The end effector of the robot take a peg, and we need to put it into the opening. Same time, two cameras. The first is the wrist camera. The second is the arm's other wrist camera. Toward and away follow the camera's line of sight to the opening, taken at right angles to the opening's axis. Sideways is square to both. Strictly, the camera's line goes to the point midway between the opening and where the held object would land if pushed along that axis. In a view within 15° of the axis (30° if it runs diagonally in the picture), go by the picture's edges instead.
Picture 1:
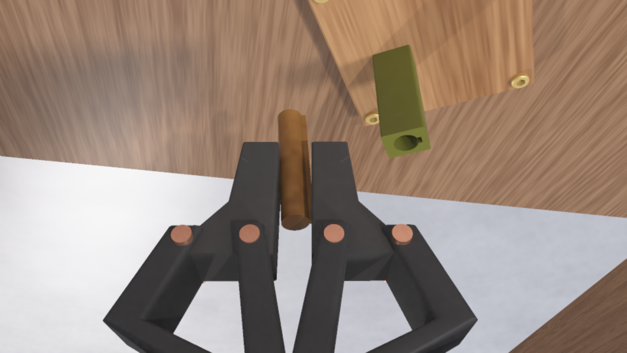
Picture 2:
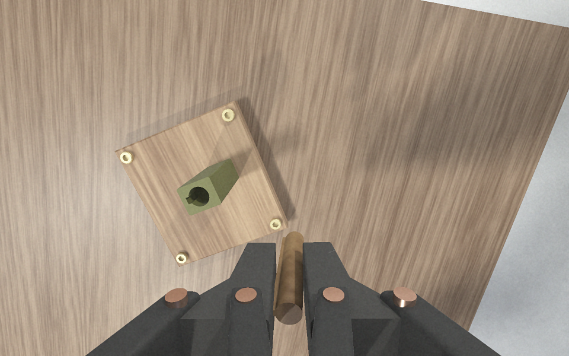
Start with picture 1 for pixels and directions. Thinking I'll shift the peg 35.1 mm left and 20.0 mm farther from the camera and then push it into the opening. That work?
No. That move goes the wrong way. Tilt the peg's tail end 4 degrees left and 2 degrees farther from the camera, pivoting on its tip. Twist it 21 degrees counterclockwise, as seen from its tail end. Move the peg 35.1 mm right and 20.0 mm farther from the camera. Then push it straight in.
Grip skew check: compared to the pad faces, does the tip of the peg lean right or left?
left
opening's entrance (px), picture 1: [406, 143]
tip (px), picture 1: [289, 118]
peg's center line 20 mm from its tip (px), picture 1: [292, 170]
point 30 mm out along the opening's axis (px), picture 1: [417, 223]
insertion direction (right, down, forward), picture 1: [0.00, -0.81, 0.59]
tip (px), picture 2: [294, 239]
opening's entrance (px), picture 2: [199, 196]
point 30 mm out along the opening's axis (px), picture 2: [163, 231]
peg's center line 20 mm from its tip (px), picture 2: [292, 272]
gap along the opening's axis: 4.1 mm
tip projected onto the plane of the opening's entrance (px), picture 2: [294, 234]
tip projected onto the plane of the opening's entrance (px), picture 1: [290, 107]
